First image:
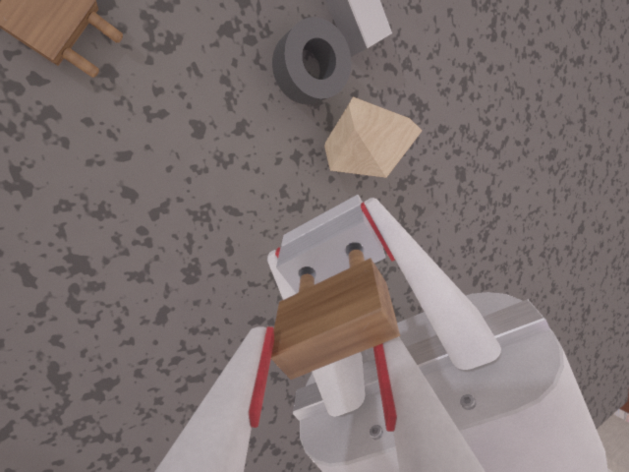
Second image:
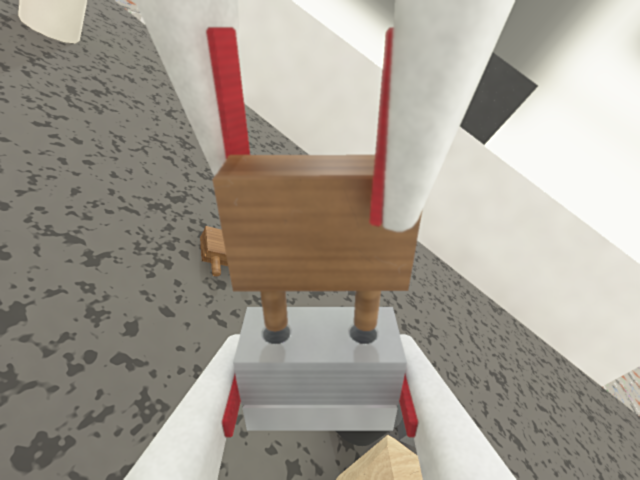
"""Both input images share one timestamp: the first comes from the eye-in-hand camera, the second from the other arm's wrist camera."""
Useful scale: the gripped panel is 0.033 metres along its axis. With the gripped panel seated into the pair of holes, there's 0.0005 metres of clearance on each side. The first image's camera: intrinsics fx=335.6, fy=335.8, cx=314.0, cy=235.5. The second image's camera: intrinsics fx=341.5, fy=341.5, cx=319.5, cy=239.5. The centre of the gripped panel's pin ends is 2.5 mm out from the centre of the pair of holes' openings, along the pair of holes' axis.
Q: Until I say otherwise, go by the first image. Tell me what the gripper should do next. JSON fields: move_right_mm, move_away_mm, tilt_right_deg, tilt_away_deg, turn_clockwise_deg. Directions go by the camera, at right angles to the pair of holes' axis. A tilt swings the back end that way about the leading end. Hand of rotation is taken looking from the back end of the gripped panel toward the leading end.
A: {"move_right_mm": -0.3, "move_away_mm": -0.2, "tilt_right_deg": 0, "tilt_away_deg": 0, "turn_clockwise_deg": 0}

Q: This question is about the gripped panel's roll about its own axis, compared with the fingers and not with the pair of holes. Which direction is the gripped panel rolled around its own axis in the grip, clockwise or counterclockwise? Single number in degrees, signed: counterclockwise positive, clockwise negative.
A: +31
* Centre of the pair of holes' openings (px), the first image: (330, 262)
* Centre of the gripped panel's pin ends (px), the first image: (331, 267)
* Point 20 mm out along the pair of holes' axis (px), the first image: (330, 302)
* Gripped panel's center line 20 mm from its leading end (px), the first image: (331, 309)
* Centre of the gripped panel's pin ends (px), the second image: (320, 324)
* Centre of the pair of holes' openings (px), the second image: (319, 332)
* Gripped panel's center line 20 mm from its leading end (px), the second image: (320, 239)
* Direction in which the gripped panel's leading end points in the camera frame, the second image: [0.00, 0.84, 0.54]
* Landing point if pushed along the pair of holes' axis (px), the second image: (320, 333)
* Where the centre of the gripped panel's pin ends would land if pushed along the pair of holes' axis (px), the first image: (330, 263)
